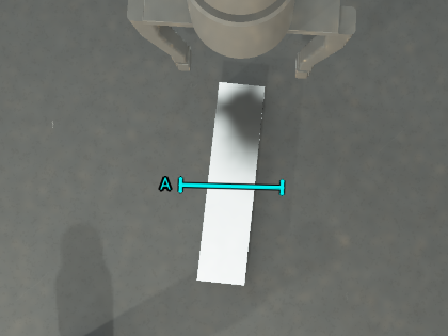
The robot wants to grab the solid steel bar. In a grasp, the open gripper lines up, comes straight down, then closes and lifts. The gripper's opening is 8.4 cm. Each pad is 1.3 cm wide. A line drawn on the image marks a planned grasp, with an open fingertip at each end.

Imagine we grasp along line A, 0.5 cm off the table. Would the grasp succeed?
Yes.
